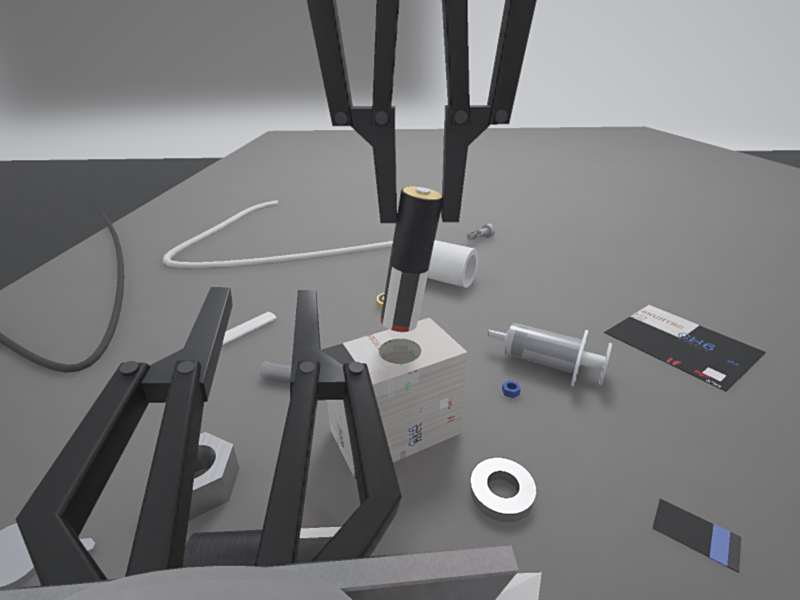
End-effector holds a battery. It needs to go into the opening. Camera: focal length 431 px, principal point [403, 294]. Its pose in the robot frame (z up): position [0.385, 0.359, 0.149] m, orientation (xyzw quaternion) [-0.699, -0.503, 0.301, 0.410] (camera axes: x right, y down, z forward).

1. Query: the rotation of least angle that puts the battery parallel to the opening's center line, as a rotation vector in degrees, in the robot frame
[9, -3, 0]

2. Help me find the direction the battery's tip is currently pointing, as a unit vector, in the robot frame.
[-0.05, -0.16, -0.99]

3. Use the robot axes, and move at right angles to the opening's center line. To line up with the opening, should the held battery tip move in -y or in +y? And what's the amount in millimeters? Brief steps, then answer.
Move right ≈ 0.4 mm, along [0.30, 0.95, 0.00]
Move away from the camera ≈ -6.5 mm, along [-0.95, 0.30, 0.00]
y: 0.4 × 0.95 + -6.5 × 0.3 = -1.6 mm
Answer: -y, 1.6 mm

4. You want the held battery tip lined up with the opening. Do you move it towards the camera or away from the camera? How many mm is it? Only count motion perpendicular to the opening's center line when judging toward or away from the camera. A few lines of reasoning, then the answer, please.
Tip at [398, 322], opening at [399, 350]
Gap along the axis ≈ 12.3 mm
Pushed straight in, it lands at [398, 342]
Its miss has a component of 7.7 px away from the camera
Scale that way ≈ 1.18 px/mm
Offset = 7.7 / 1.18 = 6.5 mm
Answer: Towards, 6.5 mm

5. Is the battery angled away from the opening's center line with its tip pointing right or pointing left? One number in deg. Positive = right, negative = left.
-10

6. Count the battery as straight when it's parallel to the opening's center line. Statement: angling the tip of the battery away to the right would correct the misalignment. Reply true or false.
true

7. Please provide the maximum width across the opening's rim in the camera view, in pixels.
43 px

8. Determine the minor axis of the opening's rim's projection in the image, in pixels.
25 px

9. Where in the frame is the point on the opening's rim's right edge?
[421, 350]

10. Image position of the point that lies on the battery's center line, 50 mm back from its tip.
[416, 226]

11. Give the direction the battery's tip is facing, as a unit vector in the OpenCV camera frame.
[-0.16, 0.87, 0.48]
